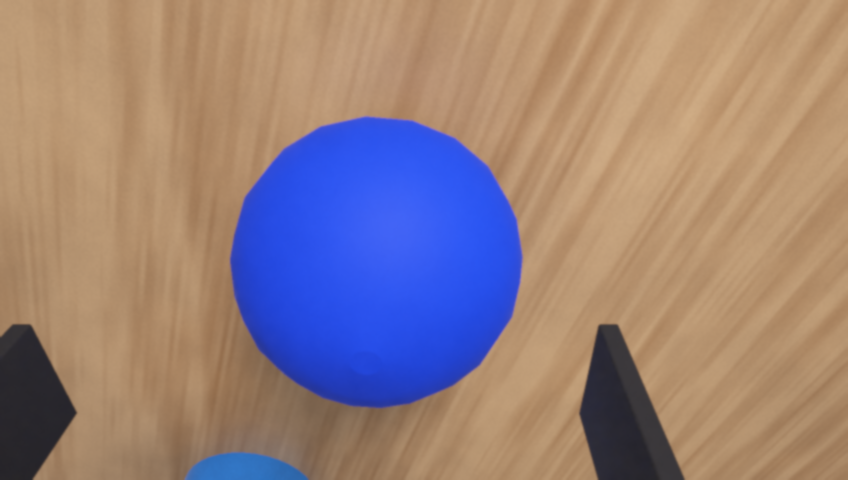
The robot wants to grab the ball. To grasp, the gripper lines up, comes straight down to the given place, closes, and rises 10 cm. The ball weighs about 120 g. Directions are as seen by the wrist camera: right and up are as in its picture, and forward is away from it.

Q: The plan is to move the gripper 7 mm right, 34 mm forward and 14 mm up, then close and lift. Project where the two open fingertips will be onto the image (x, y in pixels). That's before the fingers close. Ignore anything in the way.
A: [177, 282] and [574, 281]

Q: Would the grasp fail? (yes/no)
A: no

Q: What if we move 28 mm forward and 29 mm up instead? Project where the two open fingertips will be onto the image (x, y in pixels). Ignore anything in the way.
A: [134, 216] and [549, 215]

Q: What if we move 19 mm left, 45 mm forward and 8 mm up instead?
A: [100, 301] and [464, 301]
